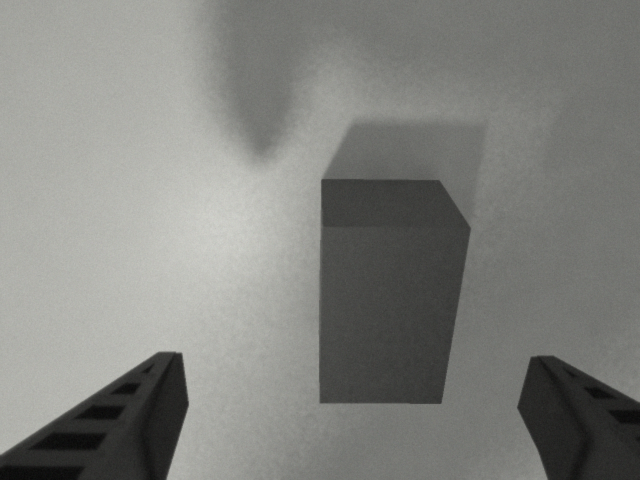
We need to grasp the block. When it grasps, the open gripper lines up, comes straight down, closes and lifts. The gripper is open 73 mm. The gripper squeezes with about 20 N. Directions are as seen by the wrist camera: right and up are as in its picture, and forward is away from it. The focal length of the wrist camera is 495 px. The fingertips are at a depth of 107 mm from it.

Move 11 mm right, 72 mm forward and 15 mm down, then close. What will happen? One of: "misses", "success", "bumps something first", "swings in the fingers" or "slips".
success

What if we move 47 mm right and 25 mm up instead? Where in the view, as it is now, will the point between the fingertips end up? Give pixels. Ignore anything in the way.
[573, 266]

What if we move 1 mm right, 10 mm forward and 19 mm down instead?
[356, 446]

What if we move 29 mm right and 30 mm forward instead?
[452, 349]
